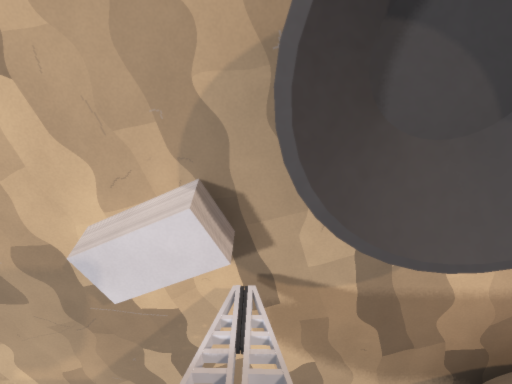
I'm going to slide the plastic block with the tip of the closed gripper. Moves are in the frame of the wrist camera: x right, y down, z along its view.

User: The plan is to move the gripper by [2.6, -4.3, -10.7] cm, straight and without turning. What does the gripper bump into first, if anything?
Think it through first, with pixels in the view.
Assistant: Path of the gripper's tip: [244, 289] to [497, 130]
Height above the table: 1.0 cm to 7.4 cm
Nothing is in the way.
Answer: Nothing
